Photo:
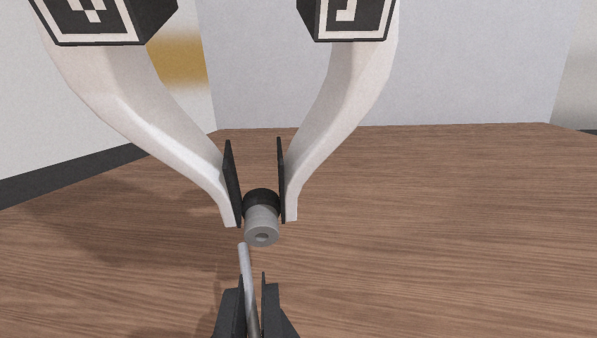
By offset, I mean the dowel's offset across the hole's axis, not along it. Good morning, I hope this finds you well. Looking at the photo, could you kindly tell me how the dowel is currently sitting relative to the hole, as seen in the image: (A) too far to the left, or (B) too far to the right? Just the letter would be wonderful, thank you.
A

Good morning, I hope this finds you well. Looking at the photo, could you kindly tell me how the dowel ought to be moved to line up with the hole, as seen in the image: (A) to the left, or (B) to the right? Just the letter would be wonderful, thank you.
B

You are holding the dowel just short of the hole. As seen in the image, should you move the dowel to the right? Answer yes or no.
Yes

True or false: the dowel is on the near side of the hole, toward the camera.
False

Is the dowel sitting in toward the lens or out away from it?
out

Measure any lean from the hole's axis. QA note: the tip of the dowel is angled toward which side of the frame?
Left

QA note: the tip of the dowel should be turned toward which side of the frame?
Right

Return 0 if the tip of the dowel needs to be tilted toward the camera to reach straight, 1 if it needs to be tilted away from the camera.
1

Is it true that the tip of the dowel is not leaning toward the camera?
No

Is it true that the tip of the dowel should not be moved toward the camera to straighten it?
Yes
